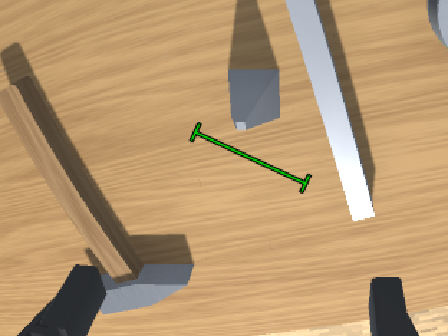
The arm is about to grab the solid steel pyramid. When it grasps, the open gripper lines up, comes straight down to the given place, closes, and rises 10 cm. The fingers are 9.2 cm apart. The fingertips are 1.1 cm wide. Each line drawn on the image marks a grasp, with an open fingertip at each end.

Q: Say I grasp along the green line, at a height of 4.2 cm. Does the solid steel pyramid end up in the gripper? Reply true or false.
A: false
